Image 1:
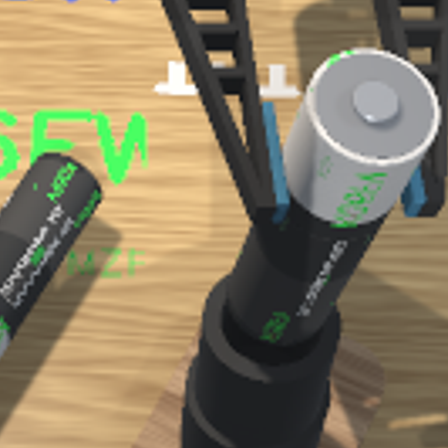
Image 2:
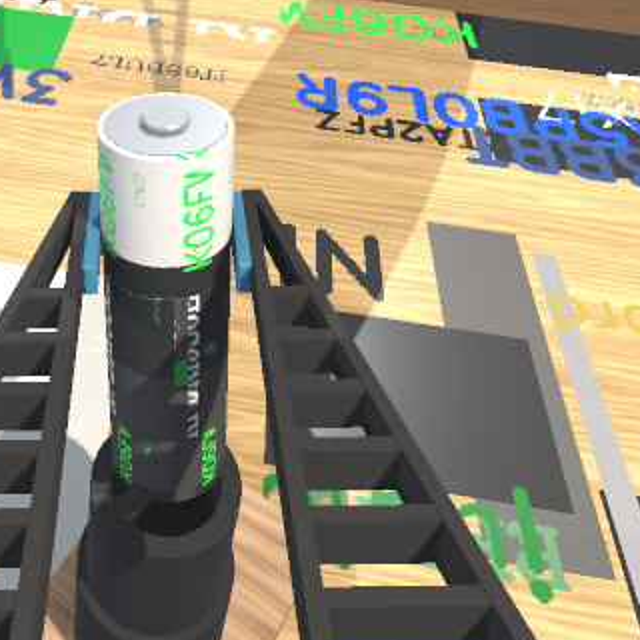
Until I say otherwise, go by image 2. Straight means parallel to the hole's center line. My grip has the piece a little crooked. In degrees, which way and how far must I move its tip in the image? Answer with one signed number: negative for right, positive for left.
6°

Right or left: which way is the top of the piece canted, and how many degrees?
Left, 6 degrees

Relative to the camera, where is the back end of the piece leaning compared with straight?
Away from the camera

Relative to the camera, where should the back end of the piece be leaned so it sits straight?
Toward the camera

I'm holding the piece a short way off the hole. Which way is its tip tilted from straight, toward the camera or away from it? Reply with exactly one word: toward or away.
toward
